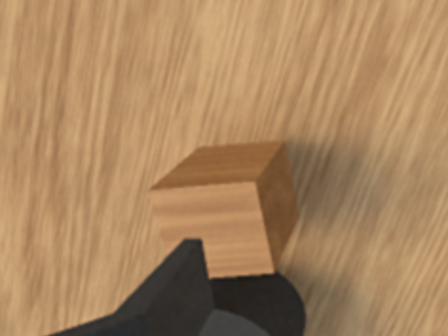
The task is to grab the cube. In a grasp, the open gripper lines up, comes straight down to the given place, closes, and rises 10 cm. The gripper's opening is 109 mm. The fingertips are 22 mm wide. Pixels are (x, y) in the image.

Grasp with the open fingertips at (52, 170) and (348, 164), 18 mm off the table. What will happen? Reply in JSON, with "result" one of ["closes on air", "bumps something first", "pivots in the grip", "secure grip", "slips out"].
{"result": "secure grip"}
